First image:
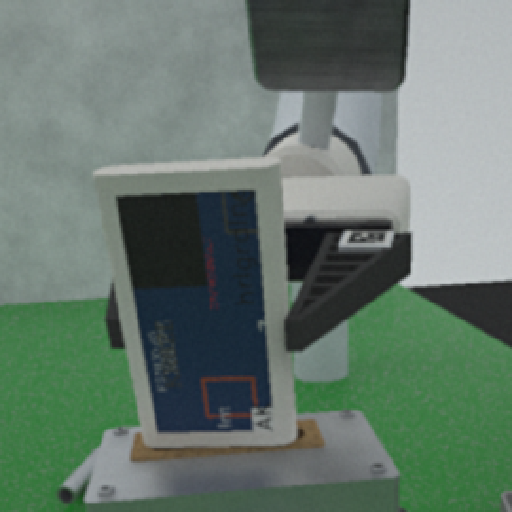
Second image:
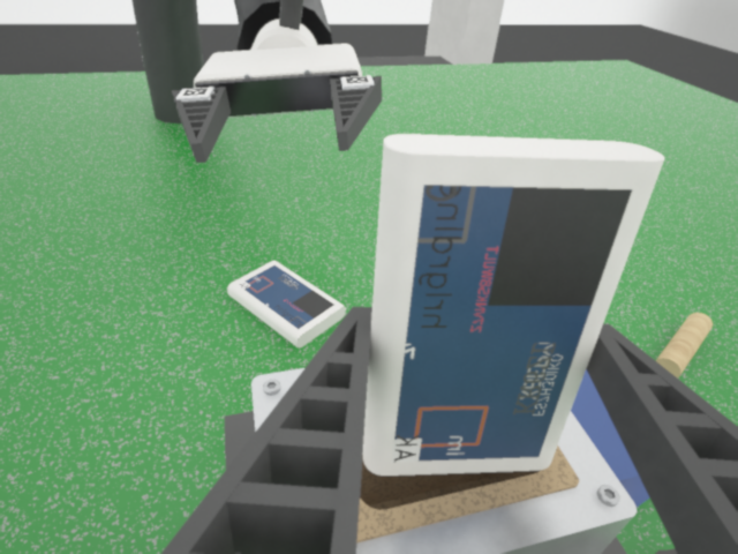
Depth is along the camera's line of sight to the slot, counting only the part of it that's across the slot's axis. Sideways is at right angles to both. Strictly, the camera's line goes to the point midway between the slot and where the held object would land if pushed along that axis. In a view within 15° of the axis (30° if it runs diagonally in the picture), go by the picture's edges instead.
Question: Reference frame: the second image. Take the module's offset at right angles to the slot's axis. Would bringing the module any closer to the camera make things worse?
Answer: No
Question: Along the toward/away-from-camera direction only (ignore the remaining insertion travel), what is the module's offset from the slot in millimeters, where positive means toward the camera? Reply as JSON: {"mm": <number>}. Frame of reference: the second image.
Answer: {"mm": -3.0}
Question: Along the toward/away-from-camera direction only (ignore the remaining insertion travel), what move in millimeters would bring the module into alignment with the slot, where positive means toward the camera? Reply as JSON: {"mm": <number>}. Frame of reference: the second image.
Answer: {"mm": 3.0}
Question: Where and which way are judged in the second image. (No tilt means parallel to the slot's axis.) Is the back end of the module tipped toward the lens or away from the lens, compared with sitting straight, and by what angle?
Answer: Away from the lens, 7°
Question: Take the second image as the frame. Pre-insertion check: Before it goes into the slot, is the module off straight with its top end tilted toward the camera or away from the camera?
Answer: Its top end is tilted 7° away from the camera.
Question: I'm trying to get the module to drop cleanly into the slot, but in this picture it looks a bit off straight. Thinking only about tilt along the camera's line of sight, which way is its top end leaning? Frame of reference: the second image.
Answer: Away from the camera
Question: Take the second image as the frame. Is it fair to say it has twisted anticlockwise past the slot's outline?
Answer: No
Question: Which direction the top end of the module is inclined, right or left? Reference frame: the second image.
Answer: It is inclined to the left.
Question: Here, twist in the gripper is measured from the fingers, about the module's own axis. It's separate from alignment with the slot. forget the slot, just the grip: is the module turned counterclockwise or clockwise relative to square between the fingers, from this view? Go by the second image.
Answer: counterclockwise
